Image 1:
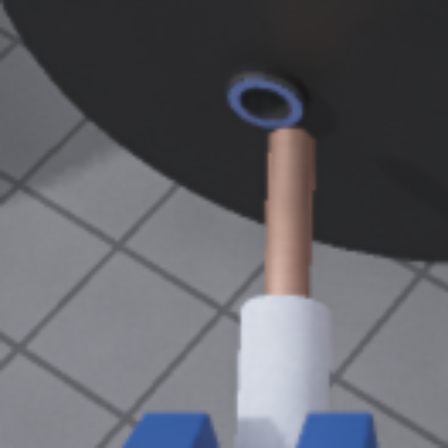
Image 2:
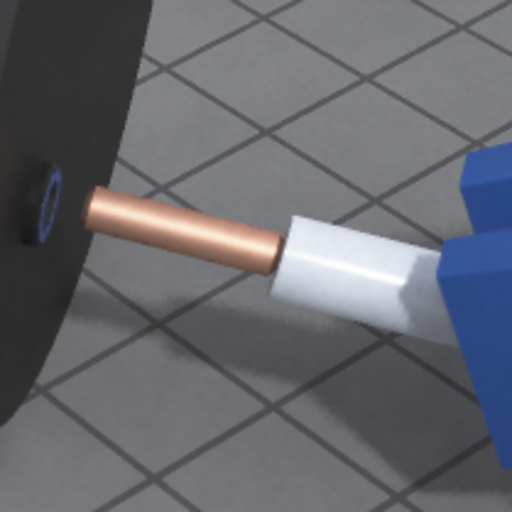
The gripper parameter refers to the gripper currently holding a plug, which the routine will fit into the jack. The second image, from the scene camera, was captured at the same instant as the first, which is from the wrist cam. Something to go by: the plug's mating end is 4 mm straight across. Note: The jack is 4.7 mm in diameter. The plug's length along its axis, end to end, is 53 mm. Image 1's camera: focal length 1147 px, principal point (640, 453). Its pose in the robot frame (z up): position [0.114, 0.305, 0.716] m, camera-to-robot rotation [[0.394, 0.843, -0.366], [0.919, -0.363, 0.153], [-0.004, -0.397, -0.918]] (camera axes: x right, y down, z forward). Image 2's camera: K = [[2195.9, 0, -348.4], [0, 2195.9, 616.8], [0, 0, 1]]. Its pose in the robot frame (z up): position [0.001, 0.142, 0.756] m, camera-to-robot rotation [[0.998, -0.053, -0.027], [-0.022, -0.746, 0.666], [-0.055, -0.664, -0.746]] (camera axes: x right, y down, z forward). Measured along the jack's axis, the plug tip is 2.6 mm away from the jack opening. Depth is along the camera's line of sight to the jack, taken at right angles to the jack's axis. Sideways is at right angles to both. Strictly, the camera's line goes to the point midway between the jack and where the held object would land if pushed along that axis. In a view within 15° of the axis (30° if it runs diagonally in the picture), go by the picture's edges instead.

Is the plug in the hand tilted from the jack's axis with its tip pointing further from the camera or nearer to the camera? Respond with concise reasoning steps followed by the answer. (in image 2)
If it were straight, the plug would be seen about 81° from end-on
It's seen about 89° from end-on
Its back end leans 89 - 81 = 8° further from the camera, so its tip points nearer to the camera
Answer: Nearer
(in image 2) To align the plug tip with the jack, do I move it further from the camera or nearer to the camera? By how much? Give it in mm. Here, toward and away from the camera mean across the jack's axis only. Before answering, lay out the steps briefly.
Image 2: tip at (84, 205), jack at (49, 206)
Image 1: tip at (292, 134), jack at (265, 104)
Let g be the gap along the axis, d the offset away from image 2's camera, and s the offset downward in image 2
s ≈ -0.7 mm
In image 2 it looks 3.0 mm out along the axis: 0.98 g + 0.17 d = 3.0
In image 1 it looks 2.8 mm across the axis (right is positive): 0.97 d - 0.26 s = 2.8
Solving: g = 2.6 mm, d = 2.7 mm
Answer: Nearer, 2.7 mm
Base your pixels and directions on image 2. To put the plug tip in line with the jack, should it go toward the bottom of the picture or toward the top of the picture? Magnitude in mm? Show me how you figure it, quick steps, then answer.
Tip at (84, 205), jack at (49, 206)
Gap along the axis ≈ 2.6 mm
Pushed straight in, it lands at (56, 200)
Its miss has a component of 7.5 px toward the top of the picture
Scale that way ≈ 11.27 px/mm
Offset = 7.5 / 11.27 = 0.7 mm
Answer: Down, 0.7 mm
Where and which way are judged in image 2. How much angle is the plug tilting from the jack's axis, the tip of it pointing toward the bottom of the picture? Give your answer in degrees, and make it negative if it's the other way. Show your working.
Tip at (84, 205)
30 mm back along its center line: (413, 291)
If it were straight, that would be at (420, 275)
The difference has a component of 16.8 px toward the bottom of the picture
At about 11.66 px/mm, that's 16.8 / 11.66 = 1.4 mm
Its back end leans asin(1.4 / 30) = 3° that way, so its tip points toward the top of the picture
Answer: -3
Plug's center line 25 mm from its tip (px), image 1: (284, 386)
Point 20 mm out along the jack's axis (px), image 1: (231, 288)
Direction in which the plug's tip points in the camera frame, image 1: [-0.06, -0.96, 0.28]
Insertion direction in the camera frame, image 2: [-0.92, -0.26, 0.30]
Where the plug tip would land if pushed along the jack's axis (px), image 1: (295, 112)
